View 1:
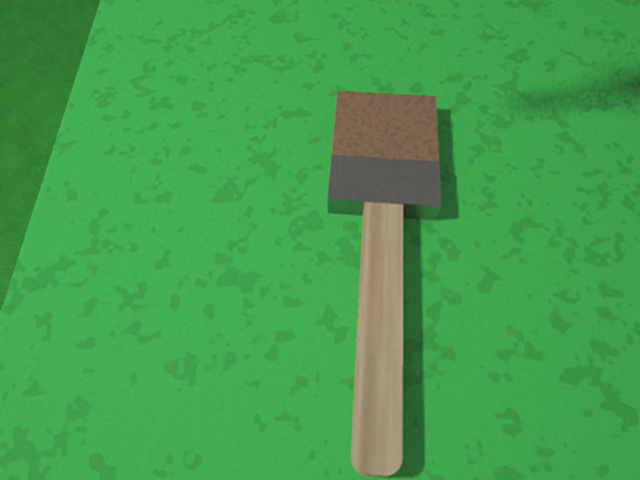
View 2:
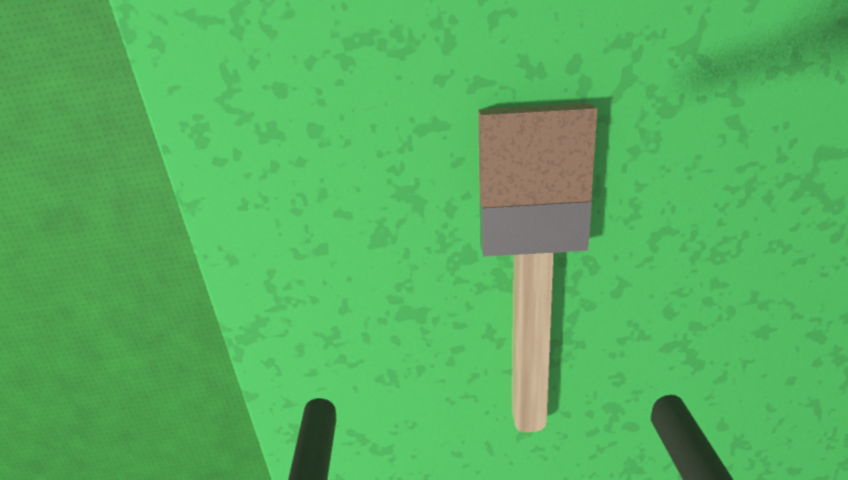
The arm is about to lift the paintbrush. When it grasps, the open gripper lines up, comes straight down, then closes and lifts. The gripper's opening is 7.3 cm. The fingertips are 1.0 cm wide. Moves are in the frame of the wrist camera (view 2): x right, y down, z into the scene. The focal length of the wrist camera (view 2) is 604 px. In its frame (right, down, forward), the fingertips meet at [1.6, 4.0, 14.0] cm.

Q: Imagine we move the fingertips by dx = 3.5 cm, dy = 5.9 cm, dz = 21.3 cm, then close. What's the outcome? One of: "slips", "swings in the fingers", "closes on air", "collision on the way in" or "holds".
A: holds
